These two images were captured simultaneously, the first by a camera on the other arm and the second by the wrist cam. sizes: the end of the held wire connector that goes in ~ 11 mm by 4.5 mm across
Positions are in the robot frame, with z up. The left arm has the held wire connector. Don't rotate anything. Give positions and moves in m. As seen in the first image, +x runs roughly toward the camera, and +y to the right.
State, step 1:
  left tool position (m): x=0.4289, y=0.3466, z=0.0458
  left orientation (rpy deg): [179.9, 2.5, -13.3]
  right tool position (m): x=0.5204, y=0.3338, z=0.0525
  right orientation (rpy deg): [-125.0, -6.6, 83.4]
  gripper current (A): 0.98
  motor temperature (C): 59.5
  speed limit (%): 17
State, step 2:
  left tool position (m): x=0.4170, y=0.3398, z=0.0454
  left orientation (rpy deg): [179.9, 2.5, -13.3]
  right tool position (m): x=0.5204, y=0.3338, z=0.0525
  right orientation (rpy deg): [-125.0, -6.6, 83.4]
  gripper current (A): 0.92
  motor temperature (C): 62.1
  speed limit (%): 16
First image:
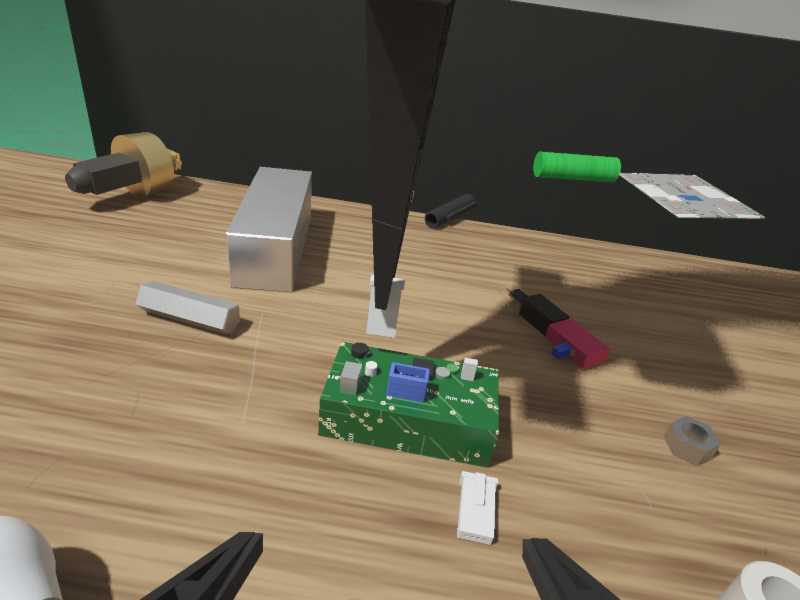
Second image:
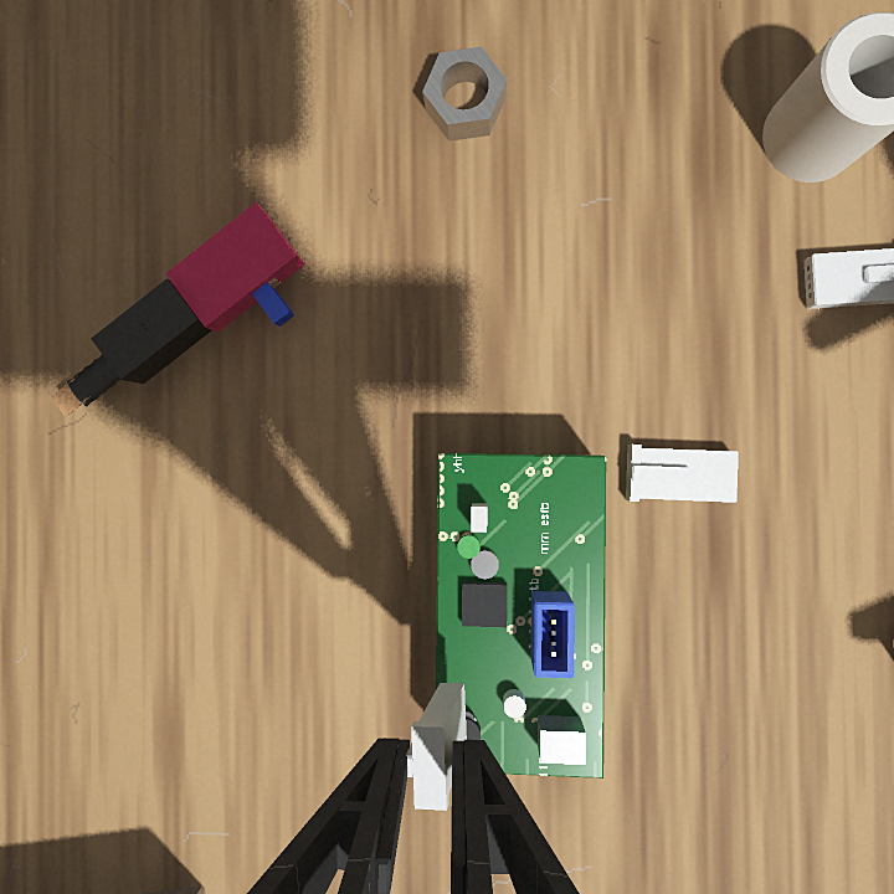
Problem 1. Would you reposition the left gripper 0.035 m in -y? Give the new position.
x=0.4170, y=0.3048, z=0.0454
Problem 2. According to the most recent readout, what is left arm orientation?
[179.9, 2.5, -13.3]
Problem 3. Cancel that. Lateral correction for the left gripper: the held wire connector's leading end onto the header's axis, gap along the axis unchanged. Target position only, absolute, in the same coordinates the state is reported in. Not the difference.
x=0.4380, y=0.3488, z=0.0454
